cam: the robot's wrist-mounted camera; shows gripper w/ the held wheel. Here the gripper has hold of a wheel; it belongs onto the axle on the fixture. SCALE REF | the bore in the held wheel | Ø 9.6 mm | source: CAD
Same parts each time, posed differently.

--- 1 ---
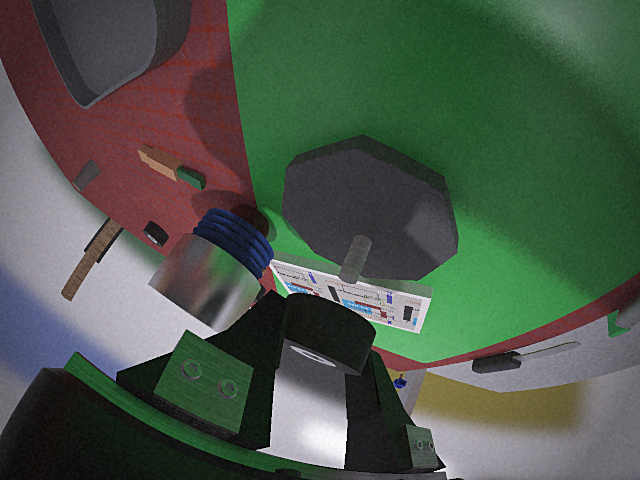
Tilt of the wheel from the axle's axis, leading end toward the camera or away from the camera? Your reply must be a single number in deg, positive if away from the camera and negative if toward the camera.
0

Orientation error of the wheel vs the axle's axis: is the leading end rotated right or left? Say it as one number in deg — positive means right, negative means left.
0

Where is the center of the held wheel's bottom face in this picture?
(330, 316)

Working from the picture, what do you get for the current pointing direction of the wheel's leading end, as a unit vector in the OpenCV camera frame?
[0.40, -0.77, 0.49]

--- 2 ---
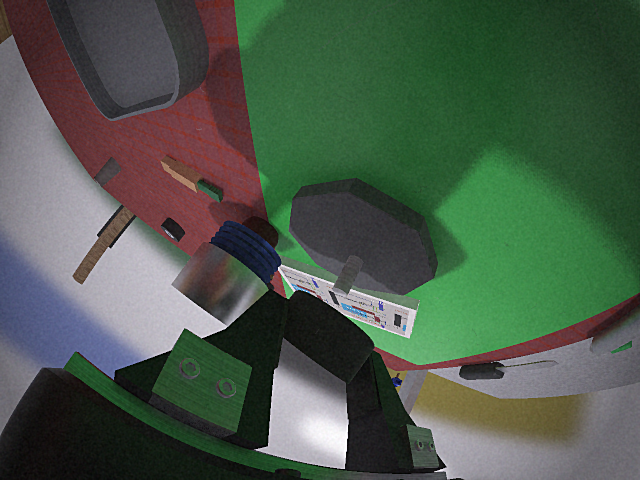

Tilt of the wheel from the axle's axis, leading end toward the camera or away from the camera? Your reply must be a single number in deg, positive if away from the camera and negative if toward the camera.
-5

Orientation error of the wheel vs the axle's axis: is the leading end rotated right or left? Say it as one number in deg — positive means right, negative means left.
9

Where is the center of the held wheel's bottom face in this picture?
(334, 319)

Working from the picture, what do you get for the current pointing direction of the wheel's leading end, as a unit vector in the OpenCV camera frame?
[0.60, -0.72, 0.35]
